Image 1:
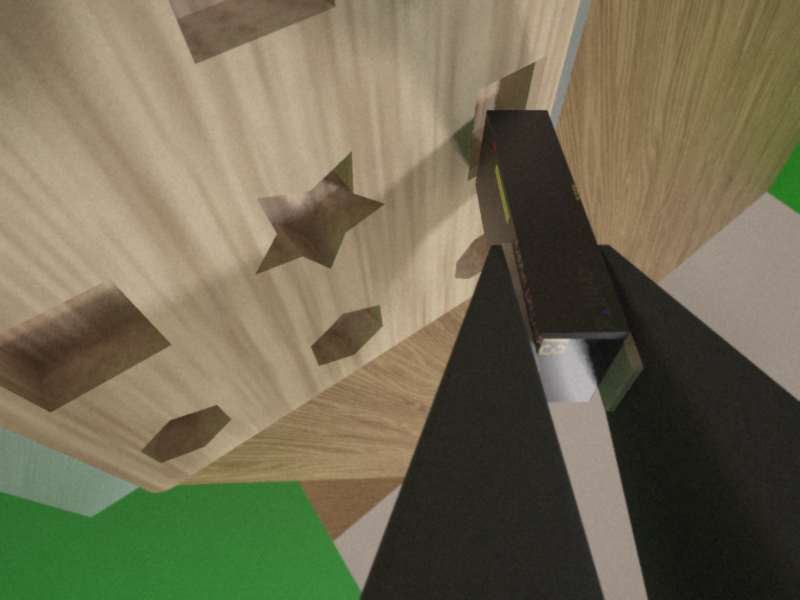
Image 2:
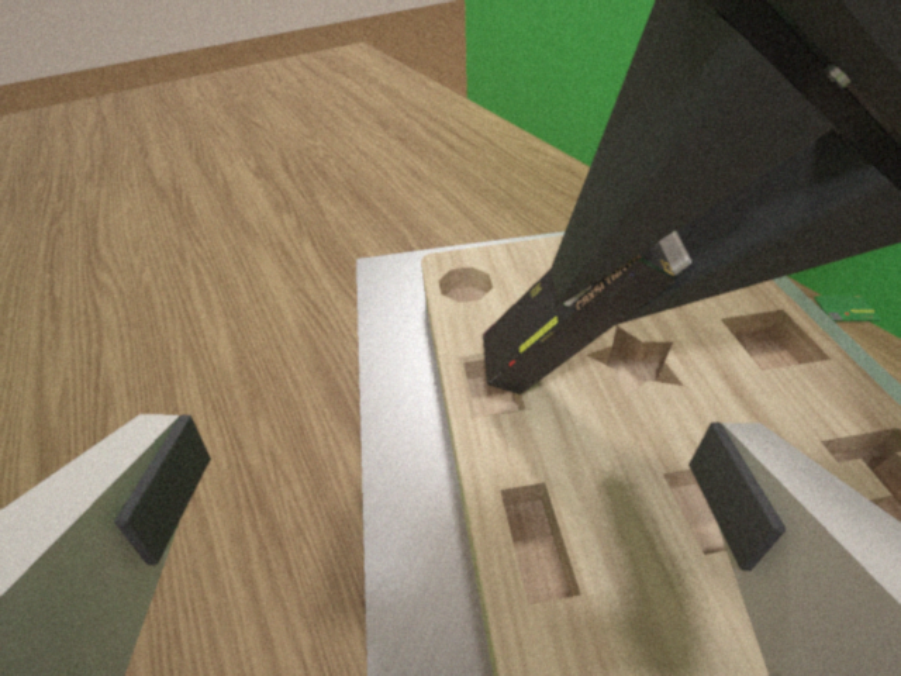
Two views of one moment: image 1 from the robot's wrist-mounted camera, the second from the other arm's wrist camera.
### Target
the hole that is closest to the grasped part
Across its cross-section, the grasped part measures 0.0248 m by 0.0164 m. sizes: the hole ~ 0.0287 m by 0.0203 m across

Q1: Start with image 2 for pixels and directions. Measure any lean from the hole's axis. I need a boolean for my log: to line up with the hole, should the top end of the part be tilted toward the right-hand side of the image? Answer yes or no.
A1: no

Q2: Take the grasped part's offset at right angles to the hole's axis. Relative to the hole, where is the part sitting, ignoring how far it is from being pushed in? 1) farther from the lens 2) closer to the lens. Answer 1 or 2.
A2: 1

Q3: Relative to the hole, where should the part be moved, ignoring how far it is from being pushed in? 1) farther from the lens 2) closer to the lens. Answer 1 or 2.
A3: 2

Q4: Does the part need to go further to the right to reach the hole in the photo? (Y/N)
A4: N

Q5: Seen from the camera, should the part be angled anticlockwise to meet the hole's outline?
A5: Yes

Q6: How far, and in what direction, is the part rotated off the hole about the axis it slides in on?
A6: 5.5 degrees clockwise
